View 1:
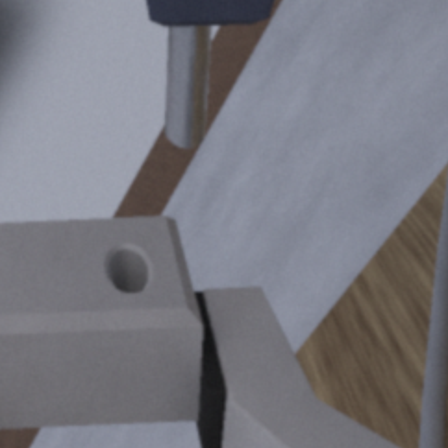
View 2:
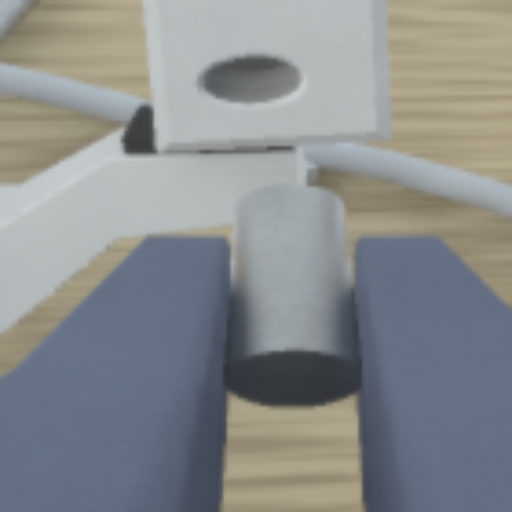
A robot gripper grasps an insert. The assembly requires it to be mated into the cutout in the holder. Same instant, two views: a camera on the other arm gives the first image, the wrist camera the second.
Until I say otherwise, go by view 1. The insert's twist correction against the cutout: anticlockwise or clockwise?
The twist correction is anticlockwise.
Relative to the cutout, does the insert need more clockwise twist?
No.
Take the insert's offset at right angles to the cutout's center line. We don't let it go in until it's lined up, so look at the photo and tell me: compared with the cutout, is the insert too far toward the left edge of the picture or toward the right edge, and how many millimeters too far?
Toward the right edge, 6.4 mm
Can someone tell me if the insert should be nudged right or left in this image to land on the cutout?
It should be nudged left.
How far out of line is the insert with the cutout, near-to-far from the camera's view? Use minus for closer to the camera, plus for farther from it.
+4.2 mm
